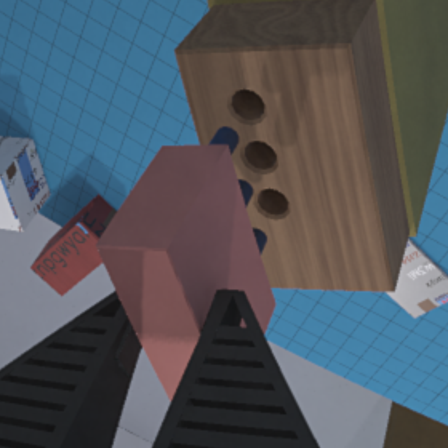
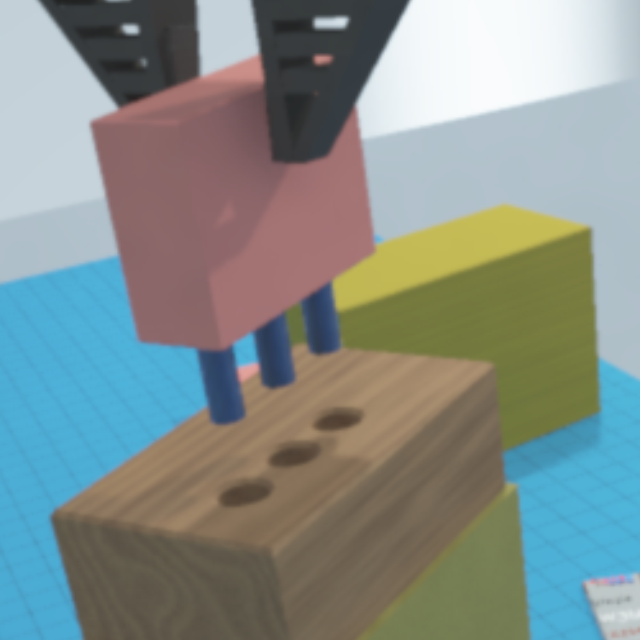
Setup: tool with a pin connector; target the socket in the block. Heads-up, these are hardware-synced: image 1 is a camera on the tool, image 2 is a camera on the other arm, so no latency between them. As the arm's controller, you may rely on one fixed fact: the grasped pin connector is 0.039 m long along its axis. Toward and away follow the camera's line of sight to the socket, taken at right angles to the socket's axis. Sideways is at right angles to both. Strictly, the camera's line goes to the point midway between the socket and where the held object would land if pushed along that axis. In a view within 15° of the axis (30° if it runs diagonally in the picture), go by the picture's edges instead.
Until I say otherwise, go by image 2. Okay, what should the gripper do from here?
It's lined up and straight, so push it straight in.
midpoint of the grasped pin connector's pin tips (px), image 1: [242, 188]
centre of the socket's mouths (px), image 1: [259, 157]
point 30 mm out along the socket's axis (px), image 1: [208, 254]
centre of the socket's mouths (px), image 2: [291, 453]
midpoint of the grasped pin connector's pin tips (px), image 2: [278, 381]
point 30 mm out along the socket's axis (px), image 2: [254, 243]
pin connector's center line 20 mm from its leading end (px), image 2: [253, 237]
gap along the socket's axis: 11 mm
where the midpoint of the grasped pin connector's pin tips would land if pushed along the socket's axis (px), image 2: [291, 453]
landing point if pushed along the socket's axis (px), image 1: [259, 157]
